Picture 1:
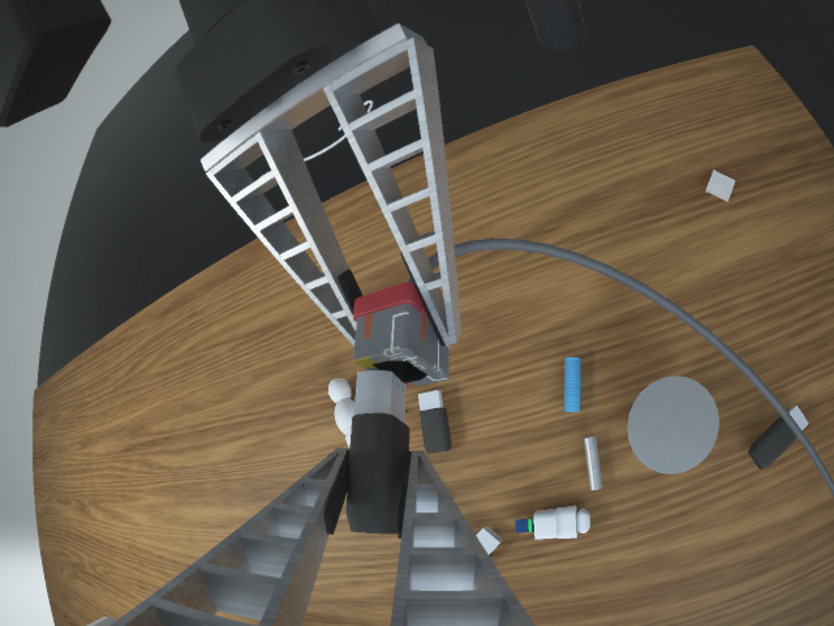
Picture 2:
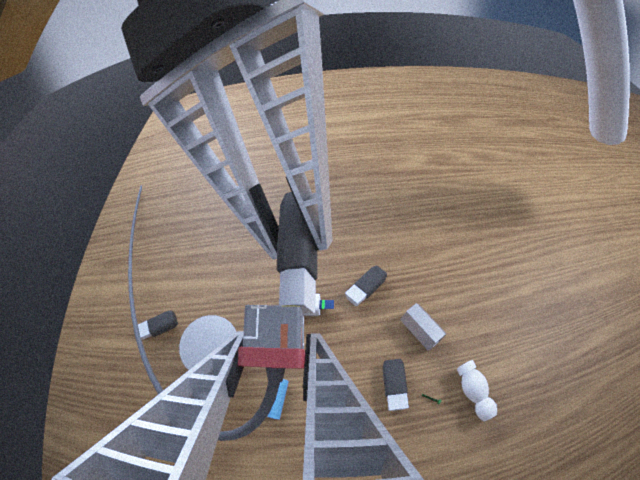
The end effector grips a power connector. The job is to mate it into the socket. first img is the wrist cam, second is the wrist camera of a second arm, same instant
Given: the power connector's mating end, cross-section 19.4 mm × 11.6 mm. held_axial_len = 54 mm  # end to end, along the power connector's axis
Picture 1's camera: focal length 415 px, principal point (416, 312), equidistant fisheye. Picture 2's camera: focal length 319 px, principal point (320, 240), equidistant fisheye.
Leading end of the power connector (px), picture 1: (384, 379)
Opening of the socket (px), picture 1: (402, 371)
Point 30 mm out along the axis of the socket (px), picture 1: (399, 457)
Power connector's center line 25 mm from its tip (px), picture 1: (380, 448)
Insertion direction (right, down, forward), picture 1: [0.02, -0.86, 0.51]
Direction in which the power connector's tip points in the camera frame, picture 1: [0.02, -0.86, 0.50]
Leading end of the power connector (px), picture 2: (296, 309)
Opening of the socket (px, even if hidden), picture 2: (277, 312)
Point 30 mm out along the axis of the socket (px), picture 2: (279, 247)
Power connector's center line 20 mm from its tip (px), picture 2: (297, 266)
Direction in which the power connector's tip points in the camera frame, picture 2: [0.00, 0.92, -0.40]
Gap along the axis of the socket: 1.2 mm
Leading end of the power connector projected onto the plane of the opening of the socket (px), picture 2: (296, 312)
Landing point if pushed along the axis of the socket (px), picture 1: (384, 376)
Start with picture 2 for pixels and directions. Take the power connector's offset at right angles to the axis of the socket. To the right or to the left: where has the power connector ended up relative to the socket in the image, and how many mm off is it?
To the right, 8.5 mm
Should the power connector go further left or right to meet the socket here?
left
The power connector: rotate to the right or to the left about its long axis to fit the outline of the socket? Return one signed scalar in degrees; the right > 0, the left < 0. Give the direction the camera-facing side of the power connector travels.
12
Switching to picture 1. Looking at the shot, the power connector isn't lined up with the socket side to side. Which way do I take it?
Right
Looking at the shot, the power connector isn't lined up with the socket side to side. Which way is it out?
Left
